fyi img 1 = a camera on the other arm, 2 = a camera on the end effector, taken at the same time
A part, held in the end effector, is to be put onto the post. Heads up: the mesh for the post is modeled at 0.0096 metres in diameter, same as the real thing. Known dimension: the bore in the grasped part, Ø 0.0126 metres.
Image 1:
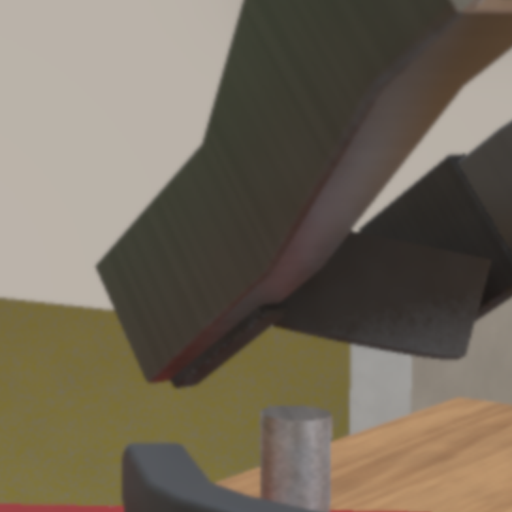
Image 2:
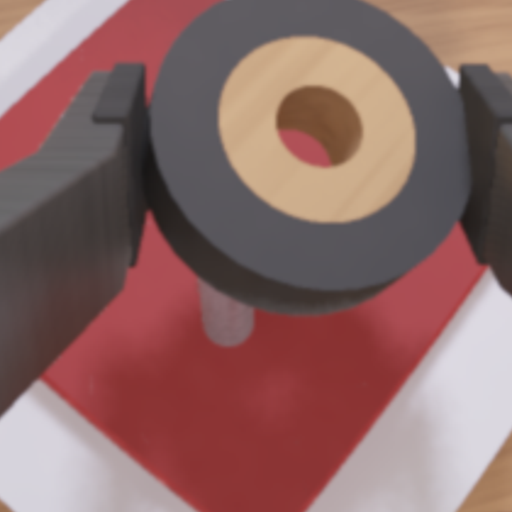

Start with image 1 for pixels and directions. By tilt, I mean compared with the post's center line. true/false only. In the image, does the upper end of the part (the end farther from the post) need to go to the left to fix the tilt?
true
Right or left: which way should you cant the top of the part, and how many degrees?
Left, 13 degrees
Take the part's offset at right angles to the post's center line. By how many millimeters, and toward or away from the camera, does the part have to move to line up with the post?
13.7 mm toward the camera.
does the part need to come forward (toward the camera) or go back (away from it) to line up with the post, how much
forward, 13.7 mm
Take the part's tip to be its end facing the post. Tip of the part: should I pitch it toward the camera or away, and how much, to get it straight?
Away, 5°
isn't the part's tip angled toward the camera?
yes
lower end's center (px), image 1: [299, 321]
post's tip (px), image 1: [295, 412]
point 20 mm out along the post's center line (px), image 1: [297, 272]
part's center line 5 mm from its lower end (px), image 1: [307, 289]
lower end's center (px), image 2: [292, 167]
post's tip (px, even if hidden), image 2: [224, 252]
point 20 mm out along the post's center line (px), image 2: [222, 193]
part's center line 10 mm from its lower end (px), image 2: [310, 139]
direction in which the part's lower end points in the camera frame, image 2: [-0.21, 0.41, 0.89]
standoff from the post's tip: 11.0 mm
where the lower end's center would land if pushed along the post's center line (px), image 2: [288, 200]
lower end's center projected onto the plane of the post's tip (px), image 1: [298, 392]
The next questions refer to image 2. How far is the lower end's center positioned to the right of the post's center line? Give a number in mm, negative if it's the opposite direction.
9.9
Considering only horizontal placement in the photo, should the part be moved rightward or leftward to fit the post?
It should be moved leftward.
